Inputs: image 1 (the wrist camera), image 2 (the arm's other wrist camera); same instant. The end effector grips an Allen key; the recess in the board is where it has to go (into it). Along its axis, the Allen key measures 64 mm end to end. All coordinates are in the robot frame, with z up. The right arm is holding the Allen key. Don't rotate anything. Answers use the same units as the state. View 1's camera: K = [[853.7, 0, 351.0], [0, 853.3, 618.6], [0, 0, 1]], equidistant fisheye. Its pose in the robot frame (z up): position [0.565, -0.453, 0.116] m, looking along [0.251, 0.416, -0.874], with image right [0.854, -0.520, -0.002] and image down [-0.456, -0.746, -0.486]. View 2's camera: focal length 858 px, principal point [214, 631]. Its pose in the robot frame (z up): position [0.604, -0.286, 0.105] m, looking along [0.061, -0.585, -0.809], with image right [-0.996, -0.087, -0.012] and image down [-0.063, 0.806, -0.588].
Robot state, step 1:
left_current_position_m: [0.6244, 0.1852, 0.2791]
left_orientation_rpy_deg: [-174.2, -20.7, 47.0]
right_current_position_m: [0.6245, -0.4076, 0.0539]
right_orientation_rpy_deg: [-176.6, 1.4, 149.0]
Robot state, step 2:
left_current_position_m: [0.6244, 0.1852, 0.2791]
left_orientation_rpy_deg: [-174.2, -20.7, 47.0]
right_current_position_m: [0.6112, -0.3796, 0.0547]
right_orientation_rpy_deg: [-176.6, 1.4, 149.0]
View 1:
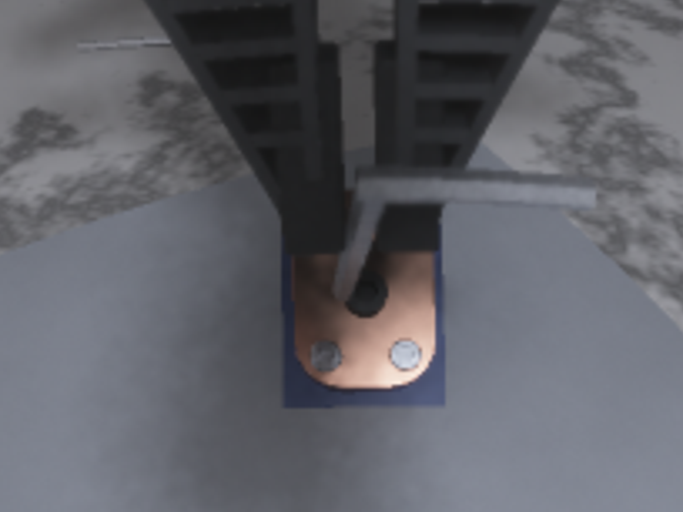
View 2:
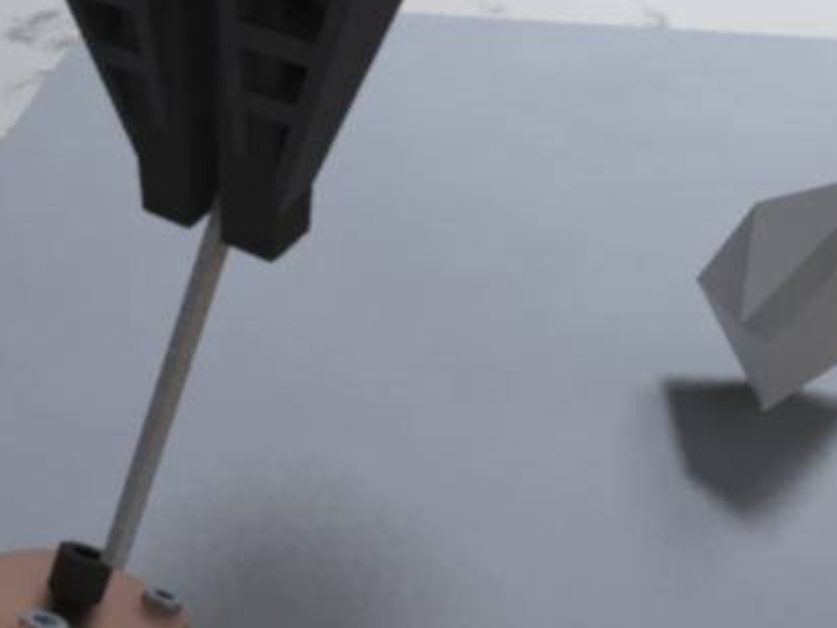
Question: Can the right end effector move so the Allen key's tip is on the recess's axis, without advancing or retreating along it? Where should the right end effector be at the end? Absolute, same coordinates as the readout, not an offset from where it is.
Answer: [0.6146, -0.3816, 0.0547]
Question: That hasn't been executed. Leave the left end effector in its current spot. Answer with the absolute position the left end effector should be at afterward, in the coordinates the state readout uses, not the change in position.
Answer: [0.6244, 0.1852, 0.2791]
